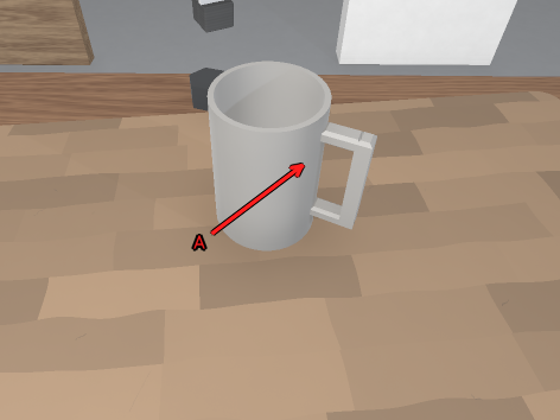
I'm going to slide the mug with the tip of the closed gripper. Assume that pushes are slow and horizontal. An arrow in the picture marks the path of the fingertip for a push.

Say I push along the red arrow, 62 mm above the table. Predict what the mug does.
It slides, and turns counterclockwise by about 30° (seen from above).
